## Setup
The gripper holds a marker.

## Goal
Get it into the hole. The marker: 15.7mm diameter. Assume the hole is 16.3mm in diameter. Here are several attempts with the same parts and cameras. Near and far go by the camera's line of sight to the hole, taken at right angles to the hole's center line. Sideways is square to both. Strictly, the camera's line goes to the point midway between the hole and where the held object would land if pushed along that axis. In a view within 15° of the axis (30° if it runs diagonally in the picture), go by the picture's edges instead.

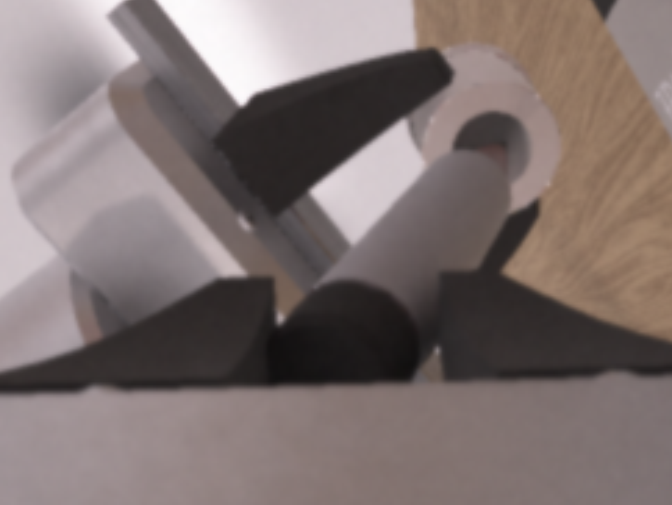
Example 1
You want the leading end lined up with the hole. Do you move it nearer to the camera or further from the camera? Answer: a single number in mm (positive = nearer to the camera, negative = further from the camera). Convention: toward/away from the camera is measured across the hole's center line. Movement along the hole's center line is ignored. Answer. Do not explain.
-0.5
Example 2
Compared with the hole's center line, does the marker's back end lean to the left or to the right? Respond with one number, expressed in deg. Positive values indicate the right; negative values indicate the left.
-16.2
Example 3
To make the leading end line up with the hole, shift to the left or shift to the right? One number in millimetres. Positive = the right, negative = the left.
-2.6
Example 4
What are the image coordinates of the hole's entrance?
[491, 151]
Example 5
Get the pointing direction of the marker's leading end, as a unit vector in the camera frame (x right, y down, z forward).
[0.32, -0.42, 0.85]

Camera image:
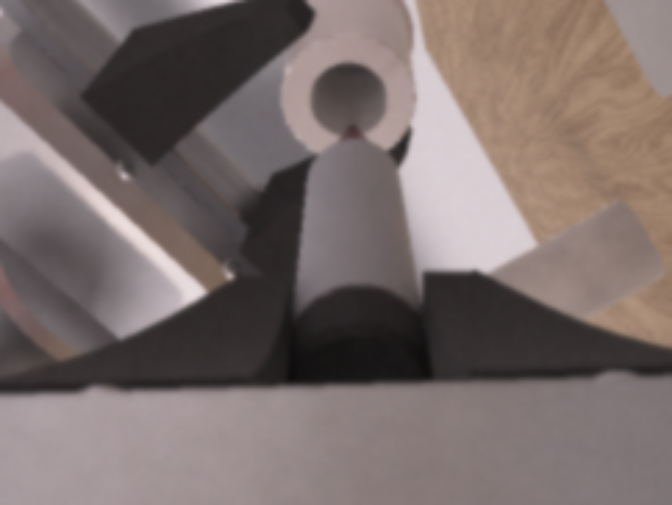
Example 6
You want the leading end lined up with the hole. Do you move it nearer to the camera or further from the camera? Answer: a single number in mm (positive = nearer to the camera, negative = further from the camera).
2.6
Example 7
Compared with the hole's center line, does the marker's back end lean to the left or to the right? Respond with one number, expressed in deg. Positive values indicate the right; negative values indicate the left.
0.5
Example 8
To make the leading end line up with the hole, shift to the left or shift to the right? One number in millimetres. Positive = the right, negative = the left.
-0.8
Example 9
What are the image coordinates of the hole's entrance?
[348, 100]
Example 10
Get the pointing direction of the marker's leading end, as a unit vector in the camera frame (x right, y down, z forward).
[-0.02, -0.47, 0.88]

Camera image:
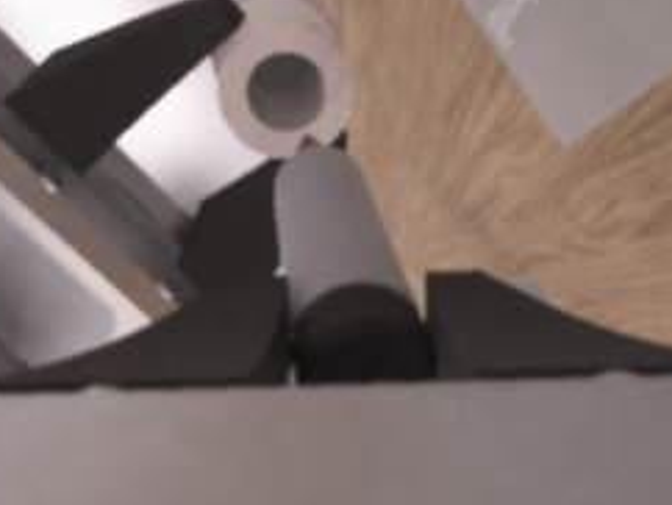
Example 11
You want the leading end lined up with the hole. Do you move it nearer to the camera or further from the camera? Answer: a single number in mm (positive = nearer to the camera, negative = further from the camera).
8.5
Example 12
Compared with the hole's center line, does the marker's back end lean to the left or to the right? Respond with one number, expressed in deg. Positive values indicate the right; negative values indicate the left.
-0.6
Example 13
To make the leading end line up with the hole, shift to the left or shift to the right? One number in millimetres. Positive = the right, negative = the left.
-1.7
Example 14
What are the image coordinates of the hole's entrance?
[286, 92]
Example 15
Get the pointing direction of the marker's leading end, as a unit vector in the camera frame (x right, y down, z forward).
[-0.12, -0.45, 0.89]

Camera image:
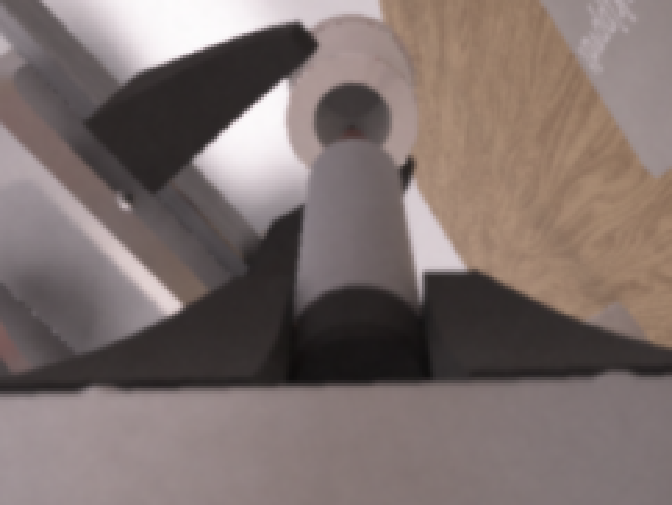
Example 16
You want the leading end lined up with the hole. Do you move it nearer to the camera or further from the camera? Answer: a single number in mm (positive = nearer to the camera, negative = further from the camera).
0.0
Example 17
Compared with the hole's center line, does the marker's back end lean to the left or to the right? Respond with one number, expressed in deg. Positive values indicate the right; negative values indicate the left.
0.0
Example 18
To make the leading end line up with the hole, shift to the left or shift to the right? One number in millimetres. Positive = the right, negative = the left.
0.0
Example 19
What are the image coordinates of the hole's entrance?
[352, 122]
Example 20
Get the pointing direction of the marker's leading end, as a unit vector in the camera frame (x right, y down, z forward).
[-0.02, -0.47, 0.88]

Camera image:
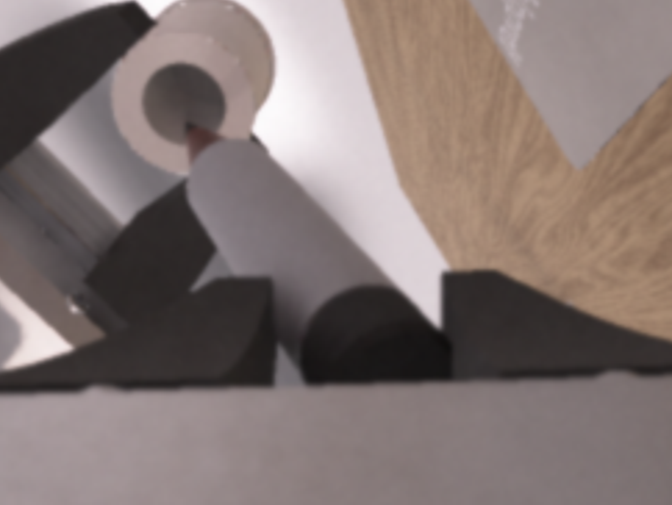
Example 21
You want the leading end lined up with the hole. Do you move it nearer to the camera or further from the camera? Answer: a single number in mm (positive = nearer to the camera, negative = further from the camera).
3.0
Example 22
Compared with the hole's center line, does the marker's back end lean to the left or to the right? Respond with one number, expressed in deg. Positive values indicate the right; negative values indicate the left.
18.0
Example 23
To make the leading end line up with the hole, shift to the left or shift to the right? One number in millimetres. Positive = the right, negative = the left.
-2.6
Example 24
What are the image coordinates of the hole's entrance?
[184, 105]
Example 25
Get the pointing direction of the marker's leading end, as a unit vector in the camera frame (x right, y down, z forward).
[-0.37, -0.46, 0.81]

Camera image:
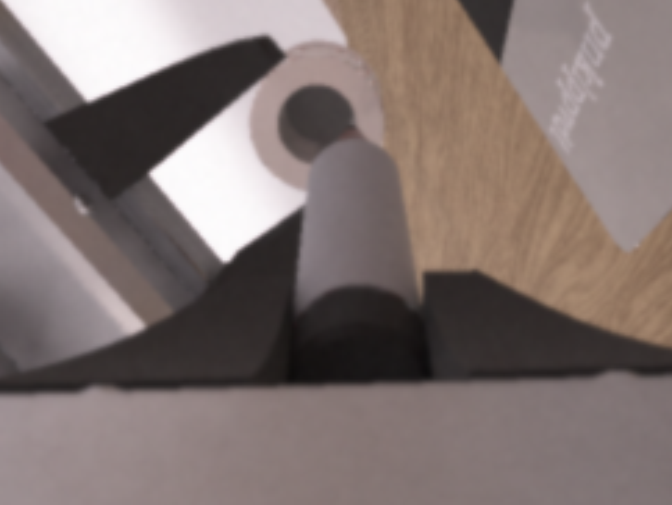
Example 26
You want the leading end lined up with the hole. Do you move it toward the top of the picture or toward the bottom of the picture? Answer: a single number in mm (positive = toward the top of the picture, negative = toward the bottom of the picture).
0.3
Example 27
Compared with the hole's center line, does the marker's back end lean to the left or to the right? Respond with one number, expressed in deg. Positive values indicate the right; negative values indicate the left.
-0.6
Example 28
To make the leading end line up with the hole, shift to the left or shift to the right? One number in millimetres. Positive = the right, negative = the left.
-7.2
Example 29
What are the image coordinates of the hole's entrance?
[317, 125]
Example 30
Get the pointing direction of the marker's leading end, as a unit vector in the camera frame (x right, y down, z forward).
[-0.02, -0.47, 0.88]

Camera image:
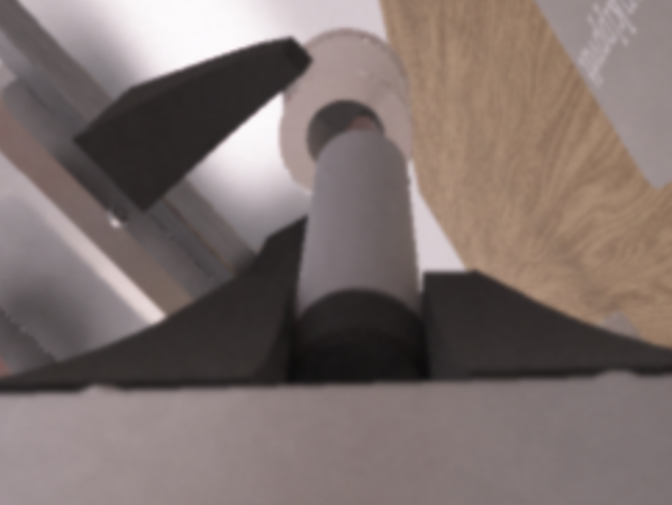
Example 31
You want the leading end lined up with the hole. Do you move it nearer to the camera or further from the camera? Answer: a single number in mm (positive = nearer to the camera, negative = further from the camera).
-5.0
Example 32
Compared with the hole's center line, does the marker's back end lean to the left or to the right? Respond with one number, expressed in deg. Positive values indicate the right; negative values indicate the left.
-1.1
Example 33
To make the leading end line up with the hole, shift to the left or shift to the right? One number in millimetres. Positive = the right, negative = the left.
-3.5
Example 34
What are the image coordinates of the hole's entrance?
[345, 139]
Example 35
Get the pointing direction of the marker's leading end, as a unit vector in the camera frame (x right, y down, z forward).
[0.01, -0.50, 0.87]

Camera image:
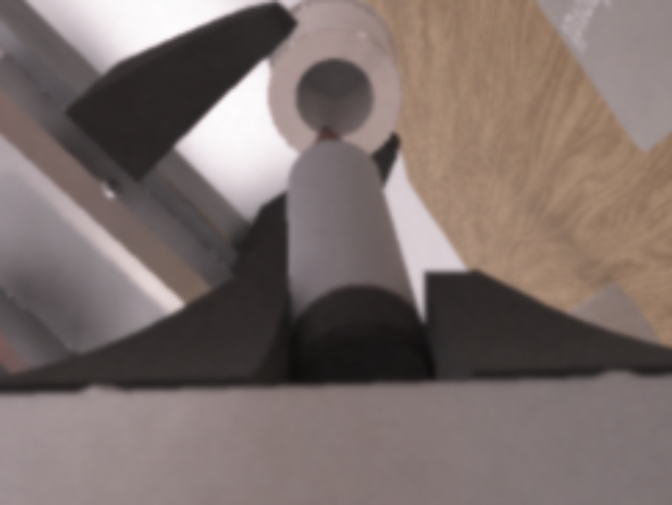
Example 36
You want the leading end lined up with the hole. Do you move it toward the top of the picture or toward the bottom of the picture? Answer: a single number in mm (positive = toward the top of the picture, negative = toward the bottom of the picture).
4.8
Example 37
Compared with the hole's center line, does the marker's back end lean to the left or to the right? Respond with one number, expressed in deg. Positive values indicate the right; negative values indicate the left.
2.1
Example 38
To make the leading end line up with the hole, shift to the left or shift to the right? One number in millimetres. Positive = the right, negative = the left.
2.0
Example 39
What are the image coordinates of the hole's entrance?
[334, 98]
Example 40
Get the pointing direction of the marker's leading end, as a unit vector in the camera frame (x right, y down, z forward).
[-0.07, -0.47, 0.88]
